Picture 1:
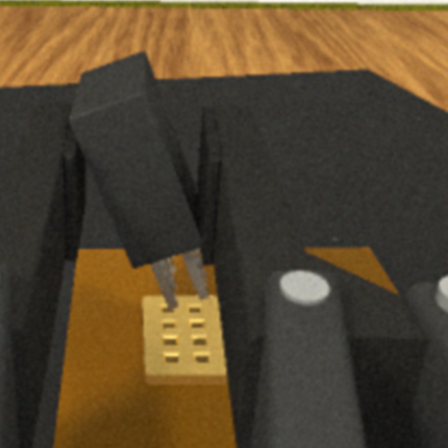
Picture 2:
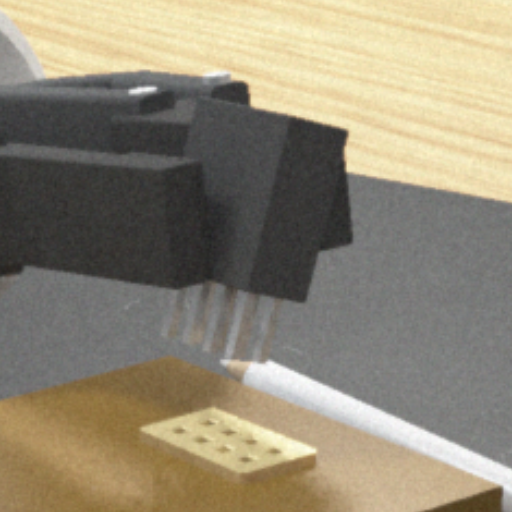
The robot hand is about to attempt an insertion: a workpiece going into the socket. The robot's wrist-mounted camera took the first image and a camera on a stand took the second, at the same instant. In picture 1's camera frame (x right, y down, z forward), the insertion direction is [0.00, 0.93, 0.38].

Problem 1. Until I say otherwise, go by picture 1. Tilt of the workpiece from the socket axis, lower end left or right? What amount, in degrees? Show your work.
Lower end at (186, 275)
30 mm back along its center line: (122, 113)
If it were straight, that would be at (191, 99)
The difference has a component of 68.5 px left
At about 6.64 px/mm, that's 68.5 / 6.64 = 10.3 mm
Its top leans asin(10.3 / 30) = 20° that way, so its lower end points right
Answer: Right, 20 degrees

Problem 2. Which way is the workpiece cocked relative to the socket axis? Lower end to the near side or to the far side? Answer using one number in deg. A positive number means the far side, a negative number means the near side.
3

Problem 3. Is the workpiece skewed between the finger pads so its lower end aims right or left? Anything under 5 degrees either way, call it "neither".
Right

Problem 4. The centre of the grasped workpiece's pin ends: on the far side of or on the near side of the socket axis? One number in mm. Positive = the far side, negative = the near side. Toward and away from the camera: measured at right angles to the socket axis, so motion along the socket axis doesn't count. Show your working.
Picture 1: lower end at (186, 275), socket at (184, 331)
Picture 2: lower end at (212, 350), socket at (226, 439)
Let g be the gap along the axis, d the offset away from picture 1's camera, and s the offset to the right in picture 1
s ≈ 0.1 mm
In picture 1 it looks 9.2 mm out along the axis: 0.83 g + 0.55 d = 9.2
In picture 2 it looks 13.0 mm out along the axis: 0.94 g - 0.29 d - 0.2 s = 13.0
Solving: g = 13.0 mm, d = -2.8 mm
Answer: -2.8

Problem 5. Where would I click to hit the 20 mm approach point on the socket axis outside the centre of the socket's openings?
(187, 228)

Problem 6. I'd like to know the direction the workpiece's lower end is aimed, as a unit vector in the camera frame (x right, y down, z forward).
[0.34, 0.86, 0.38]

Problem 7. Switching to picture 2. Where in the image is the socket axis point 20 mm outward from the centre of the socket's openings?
(224, 309)

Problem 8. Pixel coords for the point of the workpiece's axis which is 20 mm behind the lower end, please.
(246, 215)

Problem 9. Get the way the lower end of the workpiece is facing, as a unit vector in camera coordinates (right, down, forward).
[-0.23, 0.97, 0.11]

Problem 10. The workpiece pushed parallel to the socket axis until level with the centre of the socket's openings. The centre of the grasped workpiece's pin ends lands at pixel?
(214, 433)

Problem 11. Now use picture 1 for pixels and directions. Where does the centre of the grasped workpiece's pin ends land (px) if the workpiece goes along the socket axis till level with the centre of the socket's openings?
(184, 342)

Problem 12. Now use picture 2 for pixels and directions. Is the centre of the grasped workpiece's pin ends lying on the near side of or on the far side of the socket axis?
Far side

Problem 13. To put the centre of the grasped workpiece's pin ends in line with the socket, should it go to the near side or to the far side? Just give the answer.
Near side
